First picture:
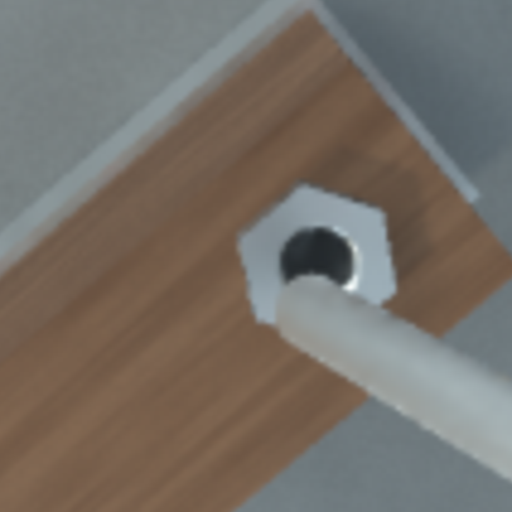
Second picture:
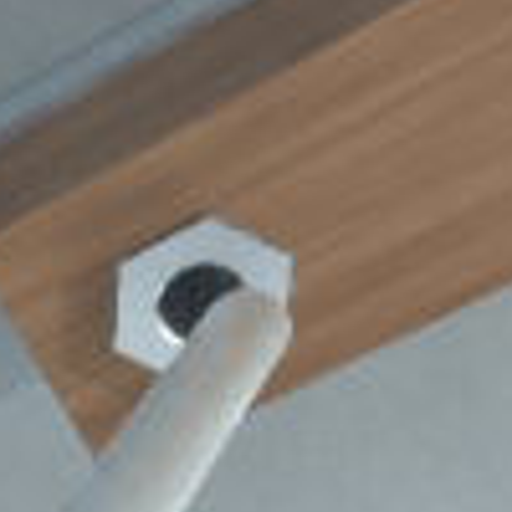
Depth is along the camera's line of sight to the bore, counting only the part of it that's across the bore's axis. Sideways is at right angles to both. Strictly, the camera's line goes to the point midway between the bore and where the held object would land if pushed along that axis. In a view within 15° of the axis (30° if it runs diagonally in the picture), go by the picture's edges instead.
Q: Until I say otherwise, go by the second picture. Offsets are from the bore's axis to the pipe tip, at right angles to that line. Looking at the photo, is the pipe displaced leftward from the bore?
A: No

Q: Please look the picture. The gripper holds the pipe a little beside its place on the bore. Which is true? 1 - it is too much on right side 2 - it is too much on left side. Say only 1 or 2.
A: 1

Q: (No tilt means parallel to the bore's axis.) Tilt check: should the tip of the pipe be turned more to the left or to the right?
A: left

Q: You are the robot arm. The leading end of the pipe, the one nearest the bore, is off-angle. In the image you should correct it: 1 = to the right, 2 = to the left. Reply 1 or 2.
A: 2

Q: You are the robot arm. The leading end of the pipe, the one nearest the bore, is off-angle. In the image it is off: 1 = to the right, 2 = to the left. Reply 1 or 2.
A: 1
